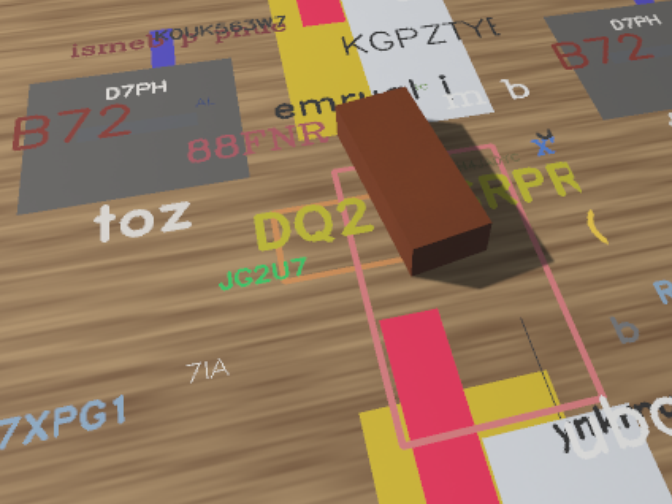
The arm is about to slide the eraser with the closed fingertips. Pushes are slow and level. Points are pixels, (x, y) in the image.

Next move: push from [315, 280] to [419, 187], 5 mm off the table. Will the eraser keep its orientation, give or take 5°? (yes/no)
no
